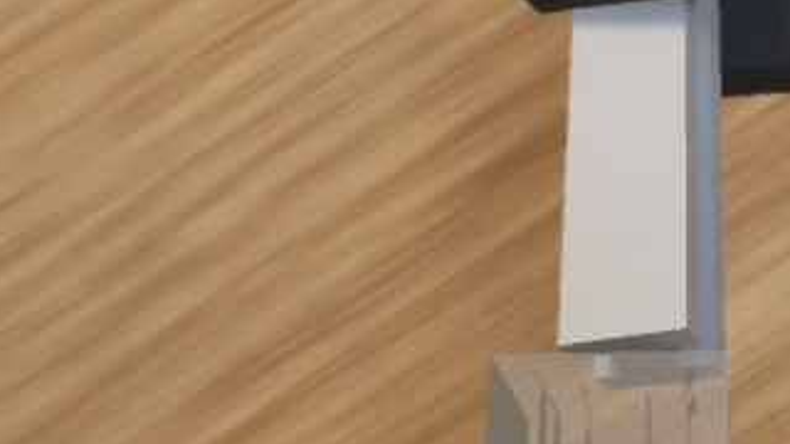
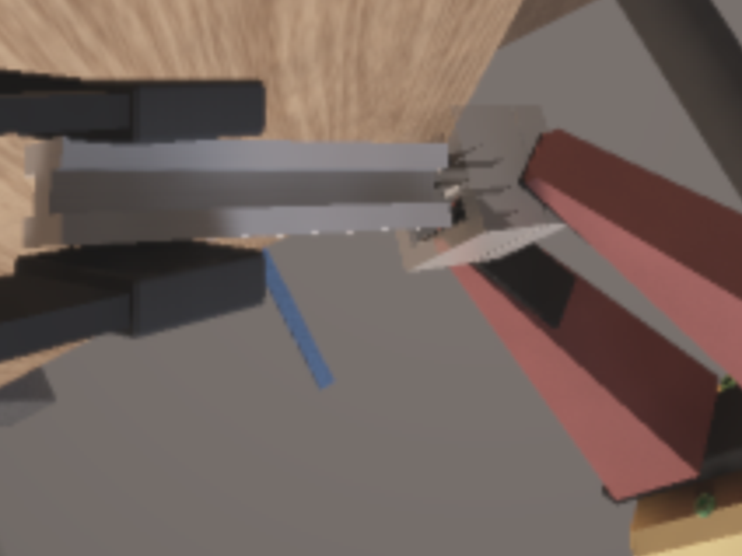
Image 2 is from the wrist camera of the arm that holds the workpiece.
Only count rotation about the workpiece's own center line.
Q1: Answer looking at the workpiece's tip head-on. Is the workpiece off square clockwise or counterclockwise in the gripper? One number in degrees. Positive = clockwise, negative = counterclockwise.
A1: 9
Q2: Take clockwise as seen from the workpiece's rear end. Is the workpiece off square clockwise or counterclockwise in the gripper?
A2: counterclockwise
